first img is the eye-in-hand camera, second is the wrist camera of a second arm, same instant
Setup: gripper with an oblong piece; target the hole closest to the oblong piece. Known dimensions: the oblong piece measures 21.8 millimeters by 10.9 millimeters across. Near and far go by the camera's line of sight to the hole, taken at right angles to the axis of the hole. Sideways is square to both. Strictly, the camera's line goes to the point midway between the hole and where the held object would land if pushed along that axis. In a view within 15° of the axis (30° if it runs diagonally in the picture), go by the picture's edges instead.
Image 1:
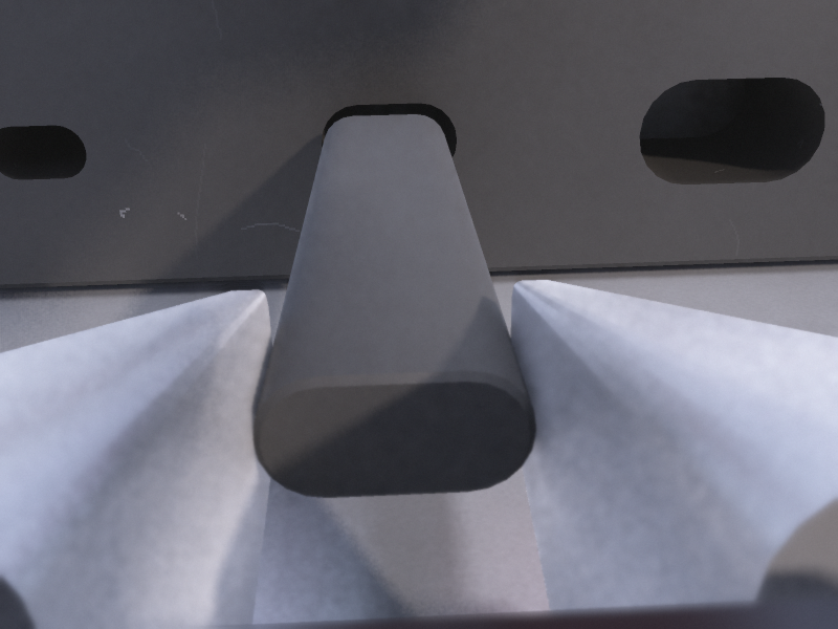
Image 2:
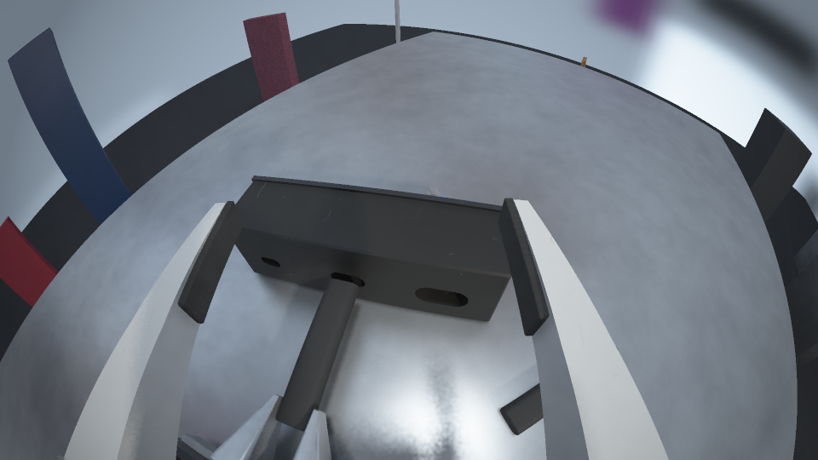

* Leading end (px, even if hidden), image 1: (384, 145)
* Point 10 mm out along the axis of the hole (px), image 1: (390, 155)
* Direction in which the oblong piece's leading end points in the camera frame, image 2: [0.22, -0.74, 0.64]
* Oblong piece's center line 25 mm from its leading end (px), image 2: (331, 316)
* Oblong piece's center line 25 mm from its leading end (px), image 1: (386, 182)
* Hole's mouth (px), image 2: (347, 279)
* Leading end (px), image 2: (344, 284)
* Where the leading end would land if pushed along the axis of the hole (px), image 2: (346, 279)
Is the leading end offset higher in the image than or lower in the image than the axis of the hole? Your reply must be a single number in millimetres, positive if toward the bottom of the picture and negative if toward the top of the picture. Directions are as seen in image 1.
0
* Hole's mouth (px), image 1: (389, 142)
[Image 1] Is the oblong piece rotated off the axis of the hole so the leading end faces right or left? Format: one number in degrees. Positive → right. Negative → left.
0
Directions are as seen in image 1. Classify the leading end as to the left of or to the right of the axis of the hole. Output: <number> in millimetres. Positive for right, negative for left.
-1
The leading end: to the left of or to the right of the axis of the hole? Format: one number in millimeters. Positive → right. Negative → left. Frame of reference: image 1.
-1
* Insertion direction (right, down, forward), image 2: [0.22, -0.74, 0.64]
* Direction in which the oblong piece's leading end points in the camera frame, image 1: [-0.04, -0.41, 0.91]
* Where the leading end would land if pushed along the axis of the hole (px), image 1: (384, 140)
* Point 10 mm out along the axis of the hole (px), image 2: (342, 292)
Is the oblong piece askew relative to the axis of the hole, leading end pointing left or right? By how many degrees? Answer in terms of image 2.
0°
